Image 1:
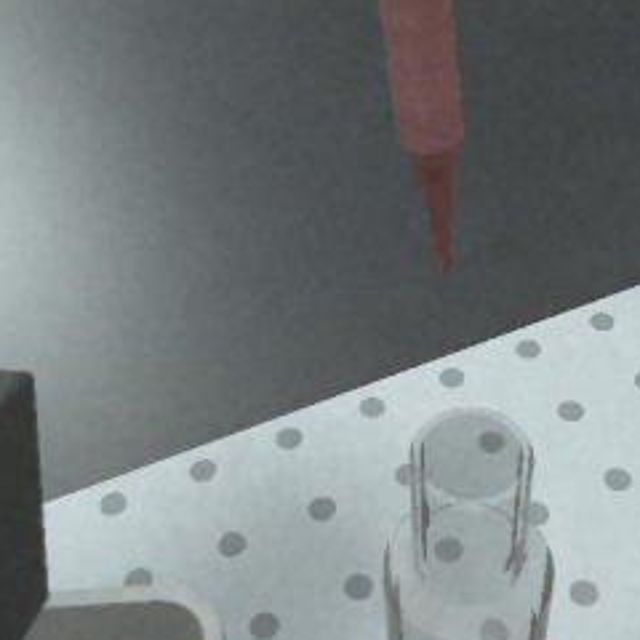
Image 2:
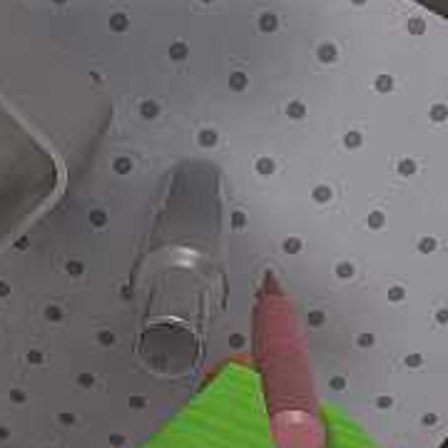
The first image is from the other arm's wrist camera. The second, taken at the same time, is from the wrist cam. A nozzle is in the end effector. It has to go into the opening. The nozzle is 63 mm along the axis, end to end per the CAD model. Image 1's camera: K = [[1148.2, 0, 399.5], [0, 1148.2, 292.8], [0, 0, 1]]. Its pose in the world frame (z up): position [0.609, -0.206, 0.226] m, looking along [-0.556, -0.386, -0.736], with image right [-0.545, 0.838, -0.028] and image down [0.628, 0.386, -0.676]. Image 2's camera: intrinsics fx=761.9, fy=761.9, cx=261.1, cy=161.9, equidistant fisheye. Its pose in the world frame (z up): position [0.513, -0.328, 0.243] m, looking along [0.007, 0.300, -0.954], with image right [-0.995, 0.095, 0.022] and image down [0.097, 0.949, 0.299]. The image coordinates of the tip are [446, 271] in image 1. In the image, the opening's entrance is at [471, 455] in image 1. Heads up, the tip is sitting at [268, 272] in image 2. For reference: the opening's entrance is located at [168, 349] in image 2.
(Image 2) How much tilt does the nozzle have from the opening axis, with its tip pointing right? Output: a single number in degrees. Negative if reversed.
0

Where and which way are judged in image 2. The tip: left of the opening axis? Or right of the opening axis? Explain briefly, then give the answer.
Tip at [268, 272], opening at [168, 349]
Gap along the axis ≈ 3.6 mm
Pushed straight in, it lands at [268, 264]
Its miss has a component of 94.2 px right
Scale that way ≈ 4.94 px/mm
Offset = 94.2 / 4.94 = 19.1 mm
So: right

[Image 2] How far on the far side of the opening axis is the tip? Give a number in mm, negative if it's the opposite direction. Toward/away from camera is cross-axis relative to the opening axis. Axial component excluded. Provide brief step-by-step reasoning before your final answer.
Image 2: tip at [268, 272], opening at [168, 349]
Image 1: tip at [446, 271], opening at [471, 455]
Let g be the gap along the axis, d the offset away from image 2's camera, and s the offset to the right in image 2
s ≈ 19.1 mm
In image 2 it looks -17.8 mm out along the axis: 0.53 g + 0.84 d - 0.1 s = -17.8
In image 1 it looks 25.2 mm out along the axis: 0.57 g - 0.52 d + 0.64 s = 25.2
Solving: g = 3.5 mm, d = -21.1 mm
So: -21.1

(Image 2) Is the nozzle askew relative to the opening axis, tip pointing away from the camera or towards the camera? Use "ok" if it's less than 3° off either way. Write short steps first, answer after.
Tip at [268, 272]
50 mm back along its center line: [284, 395]
If it were straight, that would be at [280, 431]
The difference has a component of 35.2 px towards the camera
At about 5.99 px/mm, that's 35.2 / 5.99 = 5.9 mm
Its rear end leans asin(5.9 / 50) = 7° that way, so its tip points away from the camera
So: away

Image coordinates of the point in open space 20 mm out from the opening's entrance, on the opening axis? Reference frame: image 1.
[474, 353]

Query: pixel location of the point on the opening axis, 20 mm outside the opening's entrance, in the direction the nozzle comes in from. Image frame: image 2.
[159, 404]

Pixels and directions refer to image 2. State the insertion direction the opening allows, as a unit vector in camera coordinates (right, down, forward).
[-0.02, -0.30, 0.95]

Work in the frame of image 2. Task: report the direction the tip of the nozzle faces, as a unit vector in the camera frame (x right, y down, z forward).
[-0.03, -0.19, 0.98]

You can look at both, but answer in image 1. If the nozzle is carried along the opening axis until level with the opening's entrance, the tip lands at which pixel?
[446, 288]

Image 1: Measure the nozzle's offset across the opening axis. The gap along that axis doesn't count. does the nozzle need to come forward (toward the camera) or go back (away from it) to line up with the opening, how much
forward, 28.2 mm

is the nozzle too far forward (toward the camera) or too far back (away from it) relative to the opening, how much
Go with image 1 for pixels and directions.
too far back, 28.2 mm
